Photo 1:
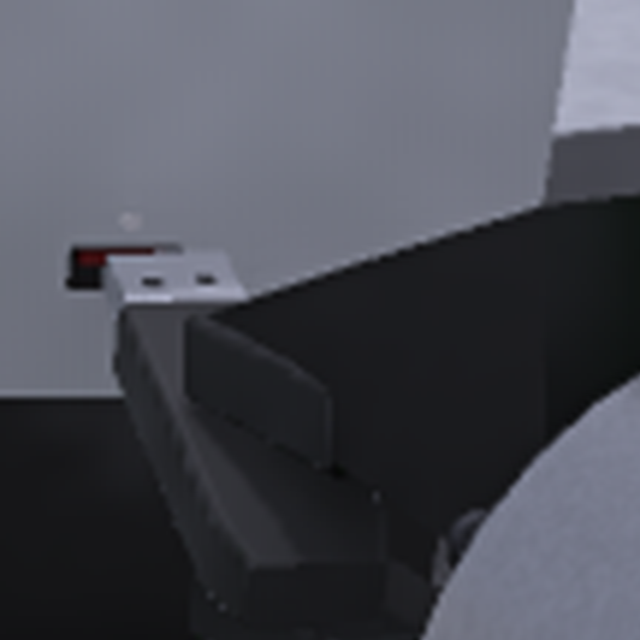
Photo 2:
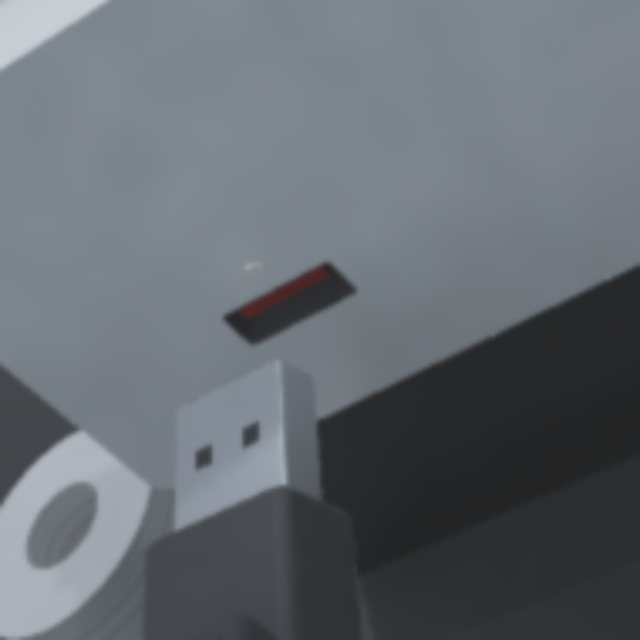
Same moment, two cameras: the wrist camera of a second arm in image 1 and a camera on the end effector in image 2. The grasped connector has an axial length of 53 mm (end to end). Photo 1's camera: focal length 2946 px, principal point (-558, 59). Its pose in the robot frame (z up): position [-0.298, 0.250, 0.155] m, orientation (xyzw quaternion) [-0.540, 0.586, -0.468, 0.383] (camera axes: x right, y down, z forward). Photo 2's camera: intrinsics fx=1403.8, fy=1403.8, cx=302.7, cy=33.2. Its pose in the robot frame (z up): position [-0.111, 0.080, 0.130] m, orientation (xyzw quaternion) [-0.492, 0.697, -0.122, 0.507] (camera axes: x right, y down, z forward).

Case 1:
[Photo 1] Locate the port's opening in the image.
(124, 268)
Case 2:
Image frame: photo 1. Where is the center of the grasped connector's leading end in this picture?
(163, 270)
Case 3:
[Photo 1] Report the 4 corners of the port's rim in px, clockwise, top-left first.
(70, 245), (184, 246), (178, 291), (65, 290)
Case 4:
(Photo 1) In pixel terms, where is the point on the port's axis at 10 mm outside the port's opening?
(158, 302)
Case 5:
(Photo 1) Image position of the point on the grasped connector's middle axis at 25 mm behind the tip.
(229, 410)
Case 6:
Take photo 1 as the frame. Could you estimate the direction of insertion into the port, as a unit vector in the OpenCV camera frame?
[-0.12, -0.28, 0.95]
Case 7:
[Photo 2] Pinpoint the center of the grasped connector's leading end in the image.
(244, 392)
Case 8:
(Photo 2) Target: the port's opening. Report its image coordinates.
(289, 304)
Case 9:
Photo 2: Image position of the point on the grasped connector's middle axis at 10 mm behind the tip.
(247, 505)
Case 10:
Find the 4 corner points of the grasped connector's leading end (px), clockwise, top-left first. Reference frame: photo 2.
(174, 409), (279, 356), (315, 375), (211, 426)
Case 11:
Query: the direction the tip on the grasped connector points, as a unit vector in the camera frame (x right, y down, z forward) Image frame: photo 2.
[-0.05, -0.72, 0.69]
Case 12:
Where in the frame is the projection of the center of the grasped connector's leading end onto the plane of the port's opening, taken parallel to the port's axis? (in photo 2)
(249, 281)
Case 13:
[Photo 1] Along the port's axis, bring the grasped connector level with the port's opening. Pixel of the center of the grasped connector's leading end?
(118, 227)
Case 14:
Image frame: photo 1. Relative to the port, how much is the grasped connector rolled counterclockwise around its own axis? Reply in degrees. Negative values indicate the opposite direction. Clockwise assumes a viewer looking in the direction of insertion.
6
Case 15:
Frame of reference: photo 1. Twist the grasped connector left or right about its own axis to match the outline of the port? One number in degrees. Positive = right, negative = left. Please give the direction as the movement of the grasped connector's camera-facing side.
6
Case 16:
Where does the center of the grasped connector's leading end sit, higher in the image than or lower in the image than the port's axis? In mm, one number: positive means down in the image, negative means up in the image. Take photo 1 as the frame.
-5
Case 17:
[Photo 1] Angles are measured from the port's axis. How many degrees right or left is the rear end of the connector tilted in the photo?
5° left.
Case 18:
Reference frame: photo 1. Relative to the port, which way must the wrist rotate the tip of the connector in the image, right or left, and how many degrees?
Left, 5 degrees
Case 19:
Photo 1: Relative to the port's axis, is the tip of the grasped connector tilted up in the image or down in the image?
up
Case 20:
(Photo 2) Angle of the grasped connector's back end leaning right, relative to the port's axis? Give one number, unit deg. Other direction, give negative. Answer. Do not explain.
3
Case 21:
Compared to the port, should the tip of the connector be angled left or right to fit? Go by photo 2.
Right.
